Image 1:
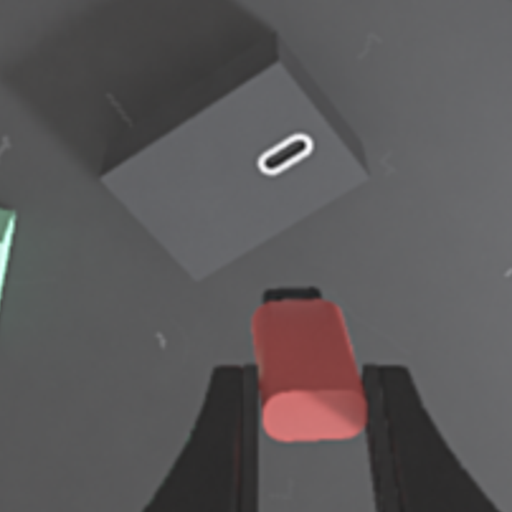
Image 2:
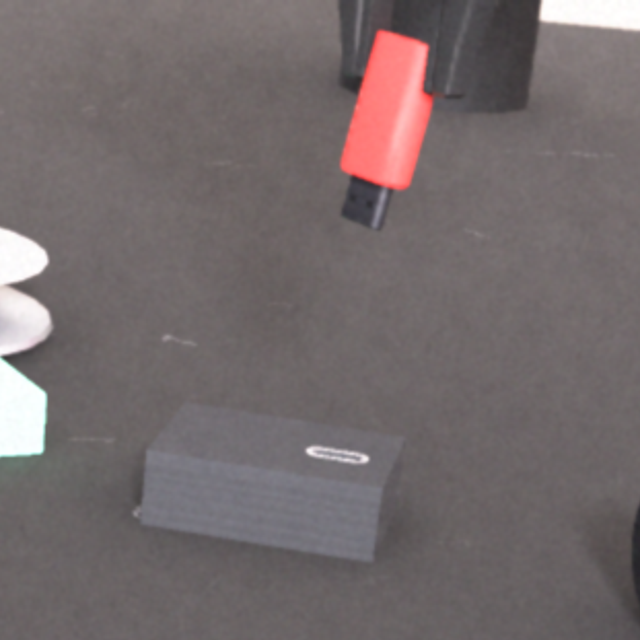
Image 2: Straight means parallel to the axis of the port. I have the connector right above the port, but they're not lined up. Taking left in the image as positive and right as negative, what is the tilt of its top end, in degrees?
-9.0°
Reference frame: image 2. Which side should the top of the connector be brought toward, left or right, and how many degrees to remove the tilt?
Left, 9.0°
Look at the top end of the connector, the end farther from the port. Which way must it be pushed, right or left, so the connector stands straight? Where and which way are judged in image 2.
Left
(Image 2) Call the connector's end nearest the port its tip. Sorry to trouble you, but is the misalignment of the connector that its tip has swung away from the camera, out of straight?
No
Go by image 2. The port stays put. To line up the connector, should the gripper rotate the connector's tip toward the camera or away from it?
Rotate the tip 6.4° away from the camera.
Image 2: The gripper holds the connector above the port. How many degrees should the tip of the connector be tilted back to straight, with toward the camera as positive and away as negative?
-6.4°
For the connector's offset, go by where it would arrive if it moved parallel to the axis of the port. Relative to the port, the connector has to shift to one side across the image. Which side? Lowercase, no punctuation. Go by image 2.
right
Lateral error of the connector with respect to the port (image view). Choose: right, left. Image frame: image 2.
Left
